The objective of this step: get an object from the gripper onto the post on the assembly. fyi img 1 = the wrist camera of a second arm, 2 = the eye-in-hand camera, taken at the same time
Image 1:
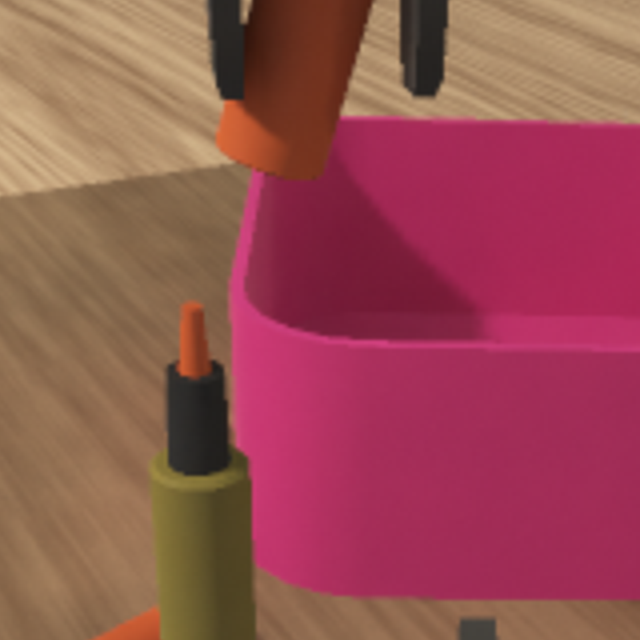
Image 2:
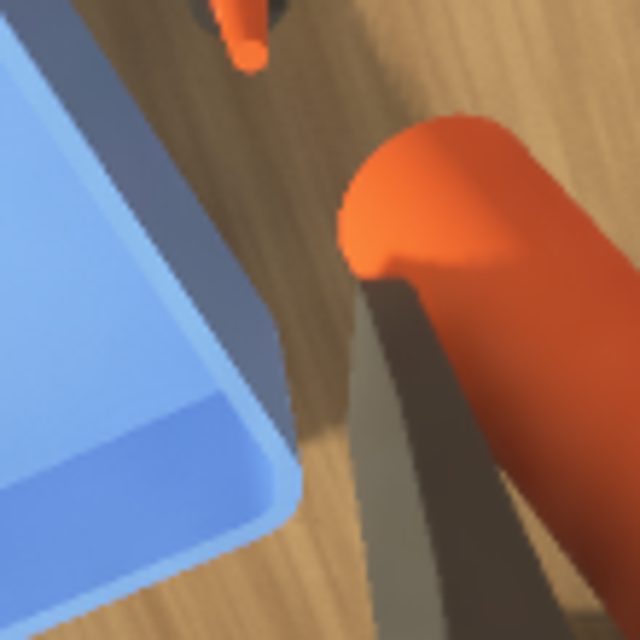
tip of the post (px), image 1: [191, 306]
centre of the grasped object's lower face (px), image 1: [268, 159]
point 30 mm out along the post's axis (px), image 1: [176, 12]
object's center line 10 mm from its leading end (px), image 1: [295, 62]
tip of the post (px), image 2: [250, 56]
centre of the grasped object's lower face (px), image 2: [433, 201]
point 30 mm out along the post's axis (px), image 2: [307, 364]
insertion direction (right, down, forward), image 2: [-0.01, -0.54, 0.84]
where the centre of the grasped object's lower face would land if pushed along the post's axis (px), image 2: [391, 56]
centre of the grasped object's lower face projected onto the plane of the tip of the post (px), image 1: [272, 303]

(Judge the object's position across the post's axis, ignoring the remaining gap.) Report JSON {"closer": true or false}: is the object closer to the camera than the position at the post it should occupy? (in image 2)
{"closer": false}

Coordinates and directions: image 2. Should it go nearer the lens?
Yes

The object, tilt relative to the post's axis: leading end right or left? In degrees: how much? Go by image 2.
16 deg left

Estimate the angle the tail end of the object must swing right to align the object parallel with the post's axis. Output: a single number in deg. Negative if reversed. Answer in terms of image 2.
-16

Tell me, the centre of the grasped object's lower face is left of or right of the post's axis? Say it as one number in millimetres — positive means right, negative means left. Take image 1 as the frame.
8.4

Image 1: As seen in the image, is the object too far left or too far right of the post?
Too far right
